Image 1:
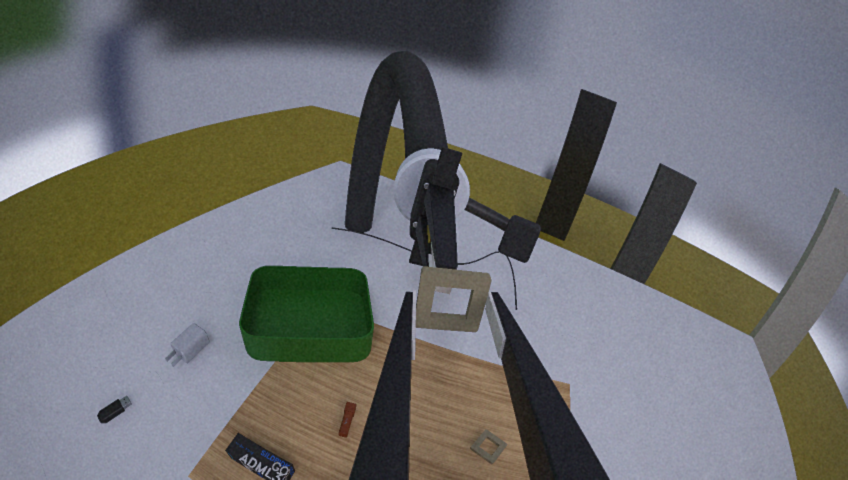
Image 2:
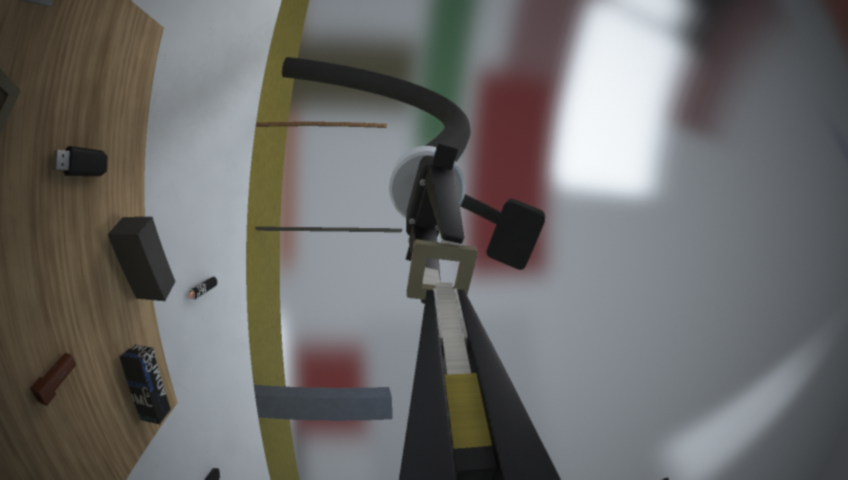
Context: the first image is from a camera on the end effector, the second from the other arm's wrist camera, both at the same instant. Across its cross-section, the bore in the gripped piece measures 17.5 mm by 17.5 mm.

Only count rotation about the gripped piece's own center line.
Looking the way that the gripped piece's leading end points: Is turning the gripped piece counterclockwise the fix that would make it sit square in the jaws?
Yes
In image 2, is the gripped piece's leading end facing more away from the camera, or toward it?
Toward
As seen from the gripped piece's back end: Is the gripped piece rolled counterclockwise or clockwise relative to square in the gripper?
Clockwise
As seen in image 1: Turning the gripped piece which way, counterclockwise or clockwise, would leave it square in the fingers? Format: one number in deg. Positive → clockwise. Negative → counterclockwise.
-6
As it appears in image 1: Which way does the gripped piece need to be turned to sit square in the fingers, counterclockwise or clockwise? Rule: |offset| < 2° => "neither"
Counterclockwise
